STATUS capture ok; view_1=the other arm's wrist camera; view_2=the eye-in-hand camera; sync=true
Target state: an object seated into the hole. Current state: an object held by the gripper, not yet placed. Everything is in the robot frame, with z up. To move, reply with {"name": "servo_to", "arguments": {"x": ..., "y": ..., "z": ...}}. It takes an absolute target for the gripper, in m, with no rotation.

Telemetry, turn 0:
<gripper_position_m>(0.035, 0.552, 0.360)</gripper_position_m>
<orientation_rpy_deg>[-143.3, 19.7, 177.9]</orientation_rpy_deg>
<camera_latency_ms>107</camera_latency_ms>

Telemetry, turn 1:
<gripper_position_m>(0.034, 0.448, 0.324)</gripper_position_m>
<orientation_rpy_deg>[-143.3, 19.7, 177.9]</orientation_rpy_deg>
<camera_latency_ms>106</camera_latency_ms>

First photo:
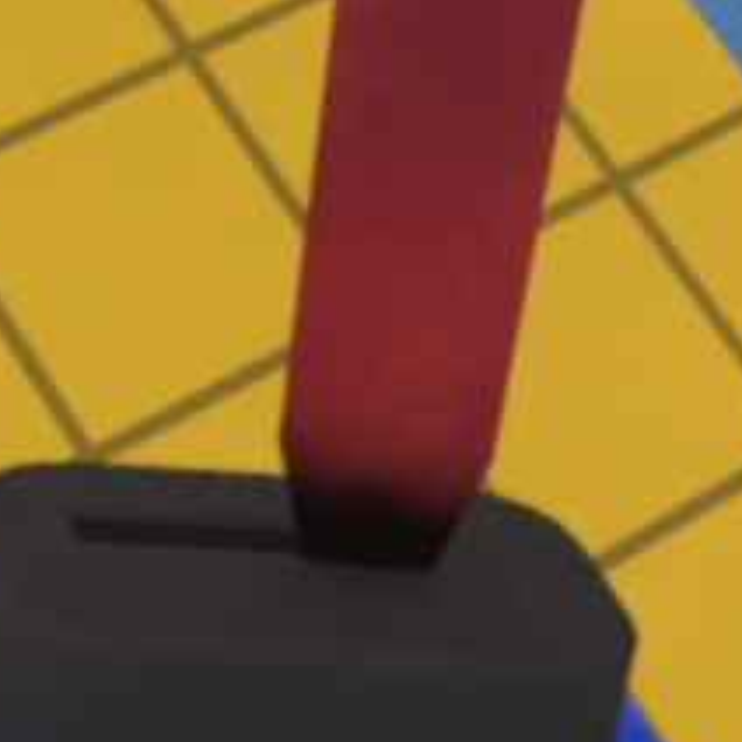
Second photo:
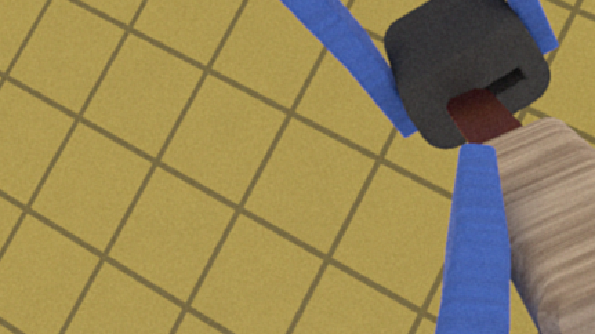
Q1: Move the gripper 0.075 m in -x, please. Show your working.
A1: Now at (0.034, 0.448, 0.324)
Move by (-0.075, 0.000, 0.000)
x: 0.034 - 0.075 = -0.041
y: 0.448 + 0.000 = 0.448
z: 0.324 + 0.000 = 0.324
Answer: {"name": "servo_to", "arguments": {"x": -0.041, "y": 0.448, "z": 0.324}}

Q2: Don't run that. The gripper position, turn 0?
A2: (0.035, 0.552, 0.360)
